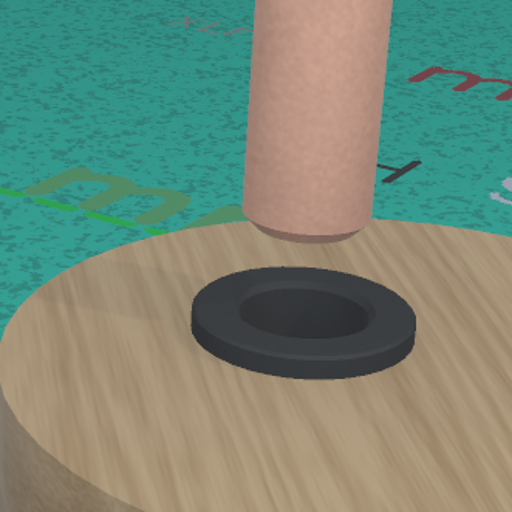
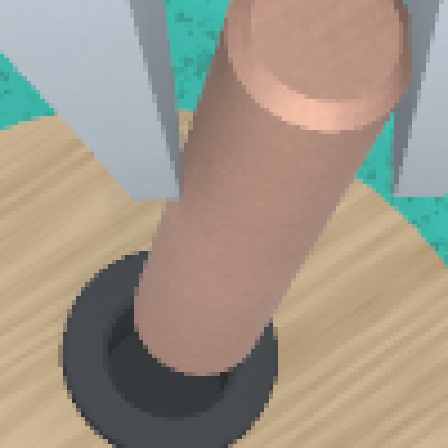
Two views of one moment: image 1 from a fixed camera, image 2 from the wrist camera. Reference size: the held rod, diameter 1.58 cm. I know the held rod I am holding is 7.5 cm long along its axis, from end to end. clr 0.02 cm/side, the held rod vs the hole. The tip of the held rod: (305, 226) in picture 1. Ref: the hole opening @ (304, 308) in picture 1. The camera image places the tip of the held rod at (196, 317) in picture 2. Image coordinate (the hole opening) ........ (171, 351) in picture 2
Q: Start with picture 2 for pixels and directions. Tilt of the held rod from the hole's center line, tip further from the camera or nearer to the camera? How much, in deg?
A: 1° nearer

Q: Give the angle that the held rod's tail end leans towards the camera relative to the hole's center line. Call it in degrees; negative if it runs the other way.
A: -1

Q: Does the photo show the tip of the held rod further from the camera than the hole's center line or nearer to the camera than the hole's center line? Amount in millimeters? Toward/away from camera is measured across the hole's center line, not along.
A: 2.1 mm further

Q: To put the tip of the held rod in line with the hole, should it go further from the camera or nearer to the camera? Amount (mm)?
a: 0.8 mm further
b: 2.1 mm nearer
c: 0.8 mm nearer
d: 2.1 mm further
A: b
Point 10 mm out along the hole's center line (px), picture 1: (310, 233)
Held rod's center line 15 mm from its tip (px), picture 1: (315, 107)
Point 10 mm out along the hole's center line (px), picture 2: (179, 328)
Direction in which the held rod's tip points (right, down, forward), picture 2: [-0.21, 0.18, 0.96]
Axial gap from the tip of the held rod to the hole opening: 9.9 mm
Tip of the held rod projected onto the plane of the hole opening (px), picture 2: (188, 340)
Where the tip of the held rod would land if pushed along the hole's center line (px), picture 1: (300, 300)
